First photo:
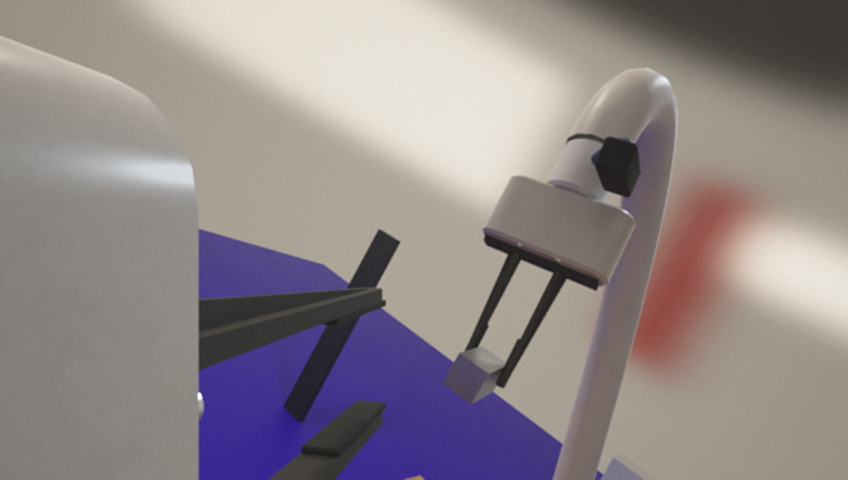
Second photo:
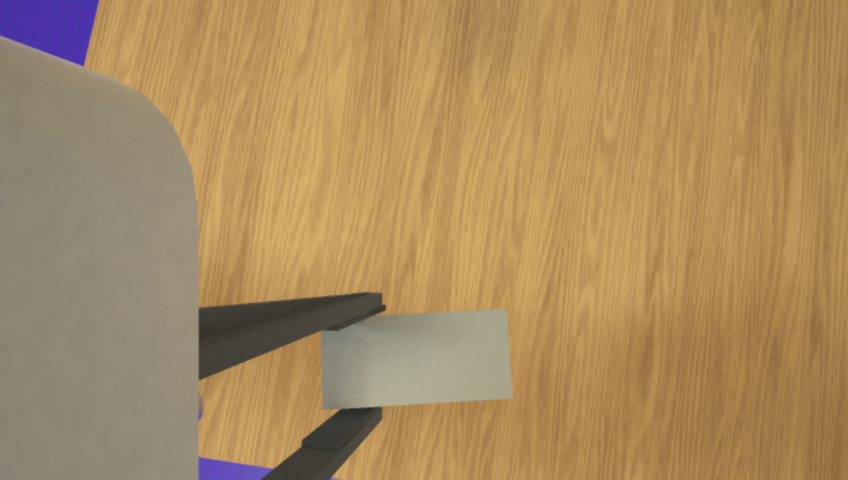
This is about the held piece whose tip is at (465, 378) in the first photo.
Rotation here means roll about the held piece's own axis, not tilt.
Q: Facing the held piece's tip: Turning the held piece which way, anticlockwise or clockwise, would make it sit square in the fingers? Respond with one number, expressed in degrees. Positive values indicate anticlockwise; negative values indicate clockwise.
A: 8

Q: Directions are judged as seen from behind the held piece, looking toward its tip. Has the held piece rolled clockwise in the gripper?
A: no

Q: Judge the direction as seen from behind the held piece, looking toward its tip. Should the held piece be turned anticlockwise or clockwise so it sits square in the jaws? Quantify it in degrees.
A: 8° clockwise
